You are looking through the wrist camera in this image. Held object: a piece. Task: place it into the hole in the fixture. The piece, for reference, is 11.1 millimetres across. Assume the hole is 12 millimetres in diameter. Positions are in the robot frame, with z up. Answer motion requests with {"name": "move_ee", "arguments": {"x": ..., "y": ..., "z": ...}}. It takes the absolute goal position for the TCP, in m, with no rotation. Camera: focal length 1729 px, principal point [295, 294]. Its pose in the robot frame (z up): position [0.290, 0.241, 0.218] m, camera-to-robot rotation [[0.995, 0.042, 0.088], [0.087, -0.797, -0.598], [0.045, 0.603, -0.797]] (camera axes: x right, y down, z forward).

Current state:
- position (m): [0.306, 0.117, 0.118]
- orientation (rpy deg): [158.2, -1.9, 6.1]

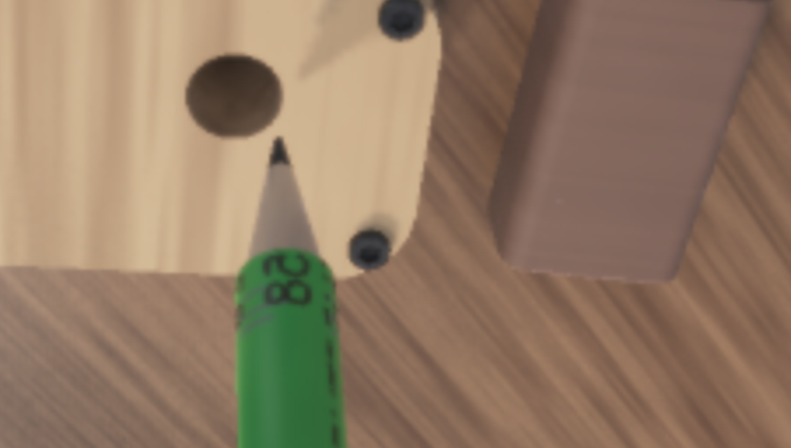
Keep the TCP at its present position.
{"name": "move_ee", "arguments": {"x": 0.306, "y": 0.117, "z": 0.118}}
